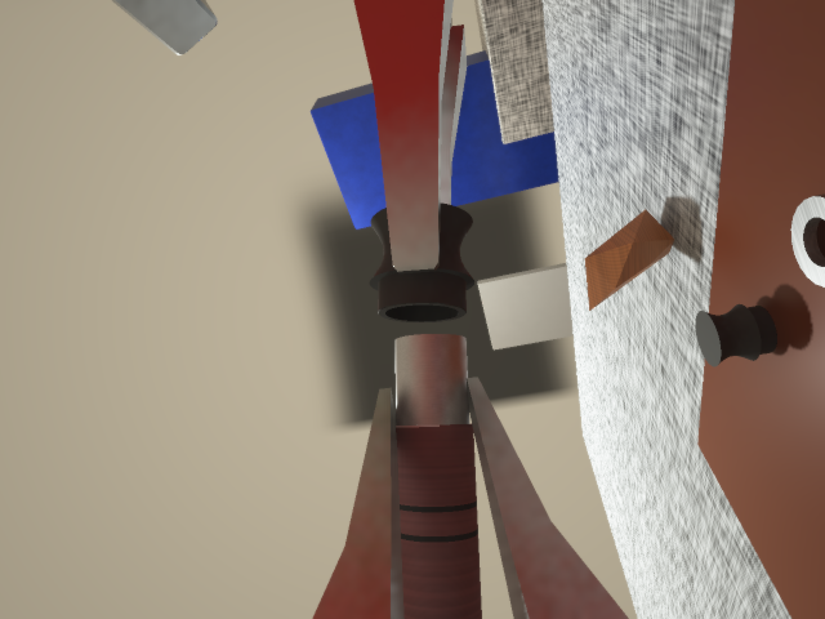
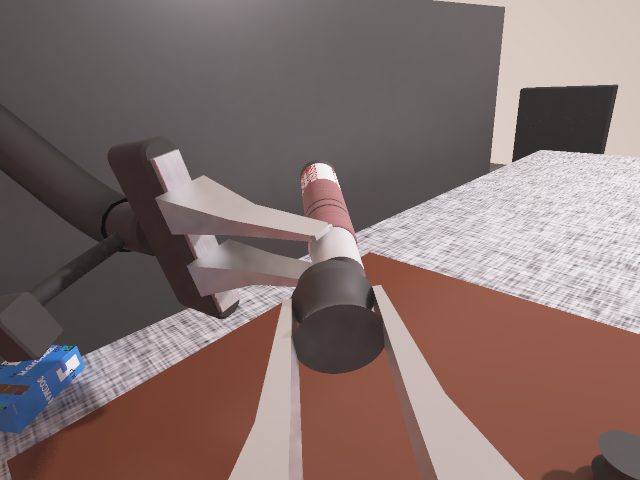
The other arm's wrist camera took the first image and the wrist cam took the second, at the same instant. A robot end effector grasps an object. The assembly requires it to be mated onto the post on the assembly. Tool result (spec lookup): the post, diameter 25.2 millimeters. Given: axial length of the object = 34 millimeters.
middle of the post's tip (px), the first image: (430, 339)
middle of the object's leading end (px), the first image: (422, 313)
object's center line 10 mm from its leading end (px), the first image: (422, 286)
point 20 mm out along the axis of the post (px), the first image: (429, 285)
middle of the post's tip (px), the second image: (339, 278)
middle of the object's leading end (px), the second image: (329, 287)
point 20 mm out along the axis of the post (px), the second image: (345, 305)
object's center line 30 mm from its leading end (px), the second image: (338, 334)
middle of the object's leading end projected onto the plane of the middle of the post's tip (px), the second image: (328, 276)
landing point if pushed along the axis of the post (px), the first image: (422, 337)
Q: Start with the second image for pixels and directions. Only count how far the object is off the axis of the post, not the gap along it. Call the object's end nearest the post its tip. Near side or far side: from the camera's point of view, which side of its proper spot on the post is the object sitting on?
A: Near side
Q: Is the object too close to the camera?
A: Yes.
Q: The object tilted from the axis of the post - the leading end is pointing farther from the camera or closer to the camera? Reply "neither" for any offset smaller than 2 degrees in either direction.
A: neither
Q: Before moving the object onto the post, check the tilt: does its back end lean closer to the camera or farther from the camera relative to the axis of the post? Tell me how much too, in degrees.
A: farther, 1 degree
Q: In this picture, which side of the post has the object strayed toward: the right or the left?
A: It has strayed toward the left.
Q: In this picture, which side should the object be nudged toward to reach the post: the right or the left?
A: It should be nudged toward the right.
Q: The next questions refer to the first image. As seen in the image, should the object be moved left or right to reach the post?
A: Right
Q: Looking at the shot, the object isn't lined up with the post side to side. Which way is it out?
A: Left
